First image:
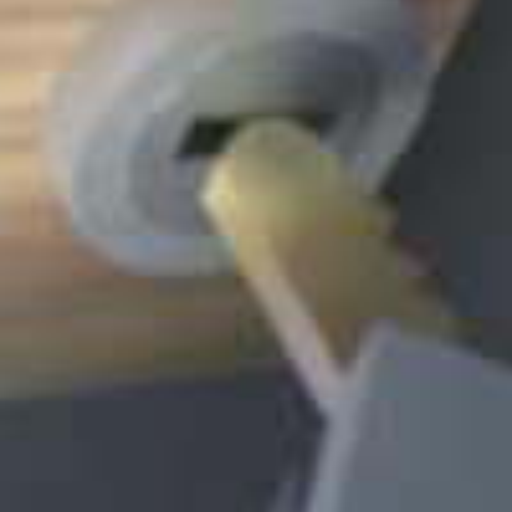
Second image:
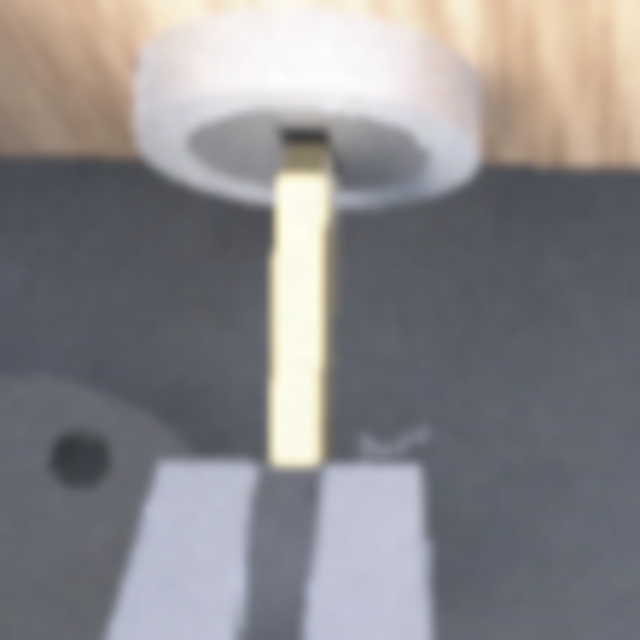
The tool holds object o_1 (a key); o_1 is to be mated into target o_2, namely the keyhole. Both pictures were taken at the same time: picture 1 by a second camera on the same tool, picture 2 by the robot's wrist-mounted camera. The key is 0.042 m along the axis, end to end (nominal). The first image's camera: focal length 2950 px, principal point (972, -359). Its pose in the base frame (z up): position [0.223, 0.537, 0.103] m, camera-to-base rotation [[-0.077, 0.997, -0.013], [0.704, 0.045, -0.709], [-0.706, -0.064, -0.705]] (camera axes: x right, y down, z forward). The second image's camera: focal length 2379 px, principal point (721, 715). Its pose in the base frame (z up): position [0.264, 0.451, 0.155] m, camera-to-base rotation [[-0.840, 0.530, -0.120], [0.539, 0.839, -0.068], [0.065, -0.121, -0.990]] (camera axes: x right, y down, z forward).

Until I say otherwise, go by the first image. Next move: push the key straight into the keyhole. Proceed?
Yes. It's lined up and straight, so push it straight in.

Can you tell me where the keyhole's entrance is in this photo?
(258, 133)

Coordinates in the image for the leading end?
(258, 135)

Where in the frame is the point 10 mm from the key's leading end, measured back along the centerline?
(337, 269)

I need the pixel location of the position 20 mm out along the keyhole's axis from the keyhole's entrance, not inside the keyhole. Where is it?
(423, 410)

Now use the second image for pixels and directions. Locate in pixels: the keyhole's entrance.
(309, 151)

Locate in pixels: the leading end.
(309, 153)

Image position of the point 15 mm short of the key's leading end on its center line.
(304, 399)

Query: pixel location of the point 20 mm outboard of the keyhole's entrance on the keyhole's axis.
(303, 480)

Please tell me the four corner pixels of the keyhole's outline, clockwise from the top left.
(274, 123), (328, 124), (343, 178), (292, 177)

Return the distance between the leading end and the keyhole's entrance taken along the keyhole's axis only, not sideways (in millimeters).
0 mm

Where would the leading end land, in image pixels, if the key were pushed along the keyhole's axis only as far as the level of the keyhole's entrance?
(309, 151)

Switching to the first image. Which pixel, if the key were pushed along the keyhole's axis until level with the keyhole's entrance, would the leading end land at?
(257, 133)
